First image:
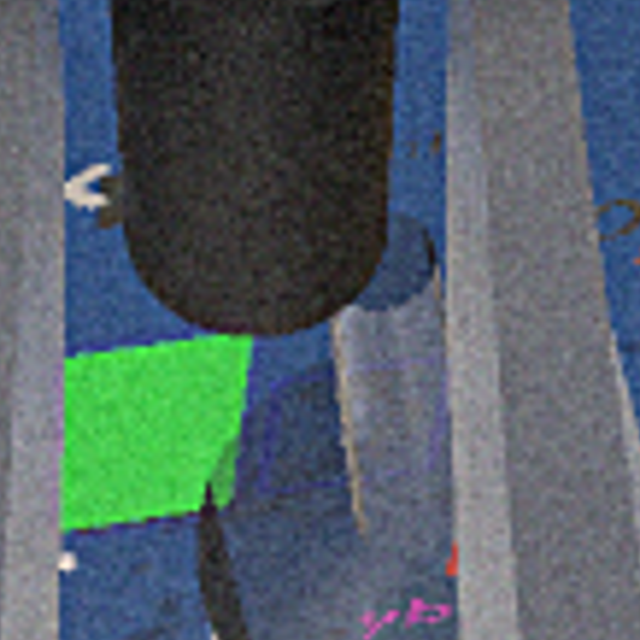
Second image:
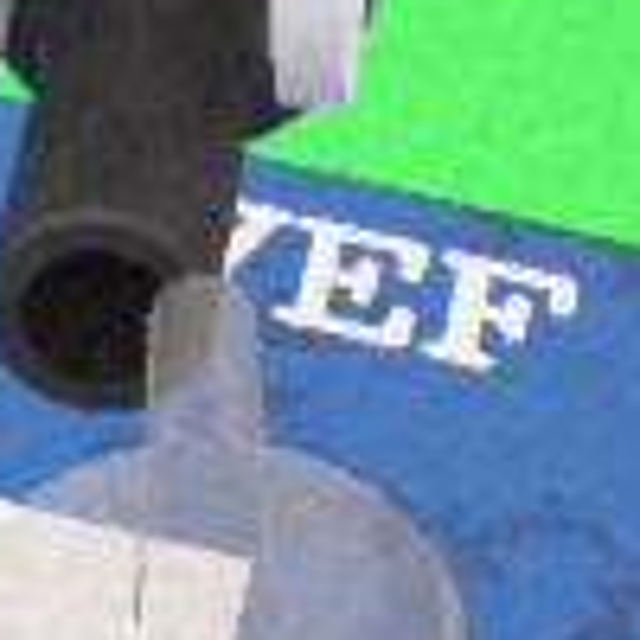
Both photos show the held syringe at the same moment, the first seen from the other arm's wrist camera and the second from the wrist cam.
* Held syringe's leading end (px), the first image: x=378, y=259
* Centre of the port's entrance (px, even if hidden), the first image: x=255, y=227
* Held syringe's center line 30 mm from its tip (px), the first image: x=433, y=601
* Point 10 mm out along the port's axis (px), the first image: x=256, y=355
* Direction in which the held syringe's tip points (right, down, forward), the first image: [-0.12, -0.55, -0.83]
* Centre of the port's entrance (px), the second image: x=96, y=318
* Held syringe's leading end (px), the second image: x=203, y=320
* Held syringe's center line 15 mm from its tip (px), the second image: x=204, y=530
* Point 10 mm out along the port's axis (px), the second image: x=67, y=454
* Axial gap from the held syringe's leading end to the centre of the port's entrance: 1.1 mm
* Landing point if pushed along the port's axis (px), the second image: x=206, y=305
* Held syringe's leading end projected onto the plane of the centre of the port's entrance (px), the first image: x=379, y=245
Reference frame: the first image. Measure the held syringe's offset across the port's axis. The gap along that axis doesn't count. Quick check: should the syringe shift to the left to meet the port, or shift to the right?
It should shift to the left.
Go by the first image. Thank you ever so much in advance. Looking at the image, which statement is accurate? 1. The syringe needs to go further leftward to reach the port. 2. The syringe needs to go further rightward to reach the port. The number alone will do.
1
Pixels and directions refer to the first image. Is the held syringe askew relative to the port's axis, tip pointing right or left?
Left
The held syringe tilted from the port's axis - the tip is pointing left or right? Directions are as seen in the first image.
Left
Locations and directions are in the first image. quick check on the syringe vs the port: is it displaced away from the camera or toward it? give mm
toward the camera, 0.6 mm
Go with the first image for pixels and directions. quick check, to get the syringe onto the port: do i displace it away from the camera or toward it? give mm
away from the camera, 0.6 mm
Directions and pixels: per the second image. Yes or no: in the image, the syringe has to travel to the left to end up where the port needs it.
Yes
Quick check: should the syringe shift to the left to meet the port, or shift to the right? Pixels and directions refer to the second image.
It should shift to the left.
